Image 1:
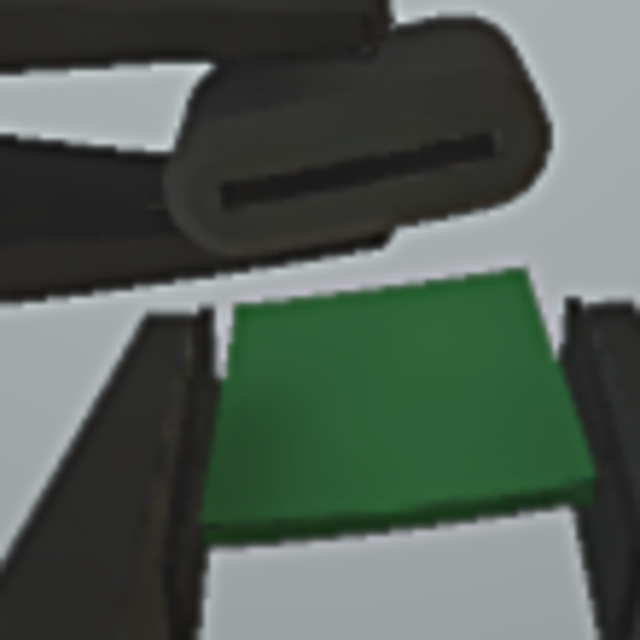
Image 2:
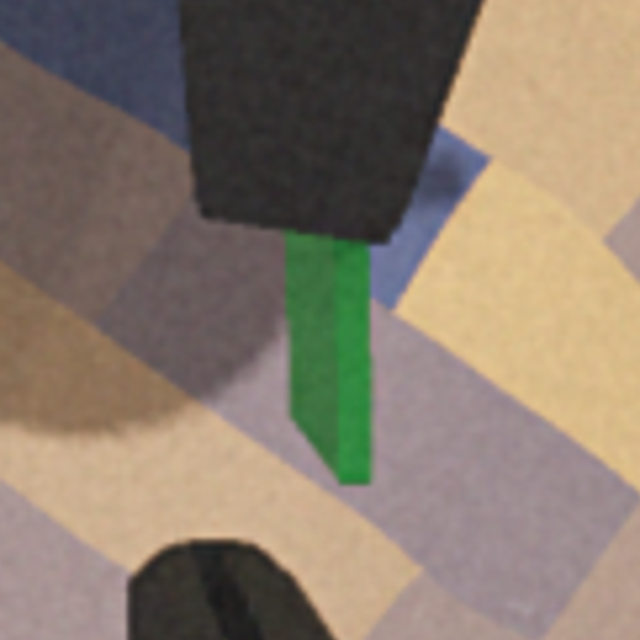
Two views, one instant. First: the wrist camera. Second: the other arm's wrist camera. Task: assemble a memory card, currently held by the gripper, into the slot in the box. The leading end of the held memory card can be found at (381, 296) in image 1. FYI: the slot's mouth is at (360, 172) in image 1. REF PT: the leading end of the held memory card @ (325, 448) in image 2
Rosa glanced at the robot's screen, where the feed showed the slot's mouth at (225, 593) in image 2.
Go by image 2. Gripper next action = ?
Roll the memory card 3.6 deg counterclockwise, as seen from its back end. Move the memory card 7 mm left and 1 mm to the near side. Then guide it straight in.
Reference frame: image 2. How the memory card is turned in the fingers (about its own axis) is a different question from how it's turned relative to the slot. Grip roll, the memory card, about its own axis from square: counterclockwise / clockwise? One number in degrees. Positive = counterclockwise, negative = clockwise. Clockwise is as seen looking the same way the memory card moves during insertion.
7.2
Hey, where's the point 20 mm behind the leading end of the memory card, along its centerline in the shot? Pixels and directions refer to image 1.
(391, 421)
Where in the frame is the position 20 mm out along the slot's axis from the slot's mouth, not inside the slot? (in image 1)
(366, 270)
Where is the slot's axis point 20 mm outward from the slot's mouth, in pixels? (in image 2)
(219, 310)
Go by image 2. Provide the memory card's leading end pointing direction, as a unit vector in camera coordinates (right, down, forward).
[0.04, 1.00, 0.06]
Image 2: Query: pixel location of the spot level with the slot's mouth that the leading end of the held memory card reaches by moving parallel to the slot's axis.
(326, 585)
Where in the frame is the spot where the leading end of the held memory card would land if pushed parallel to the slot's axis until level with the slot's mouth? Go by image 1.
(377, 246)
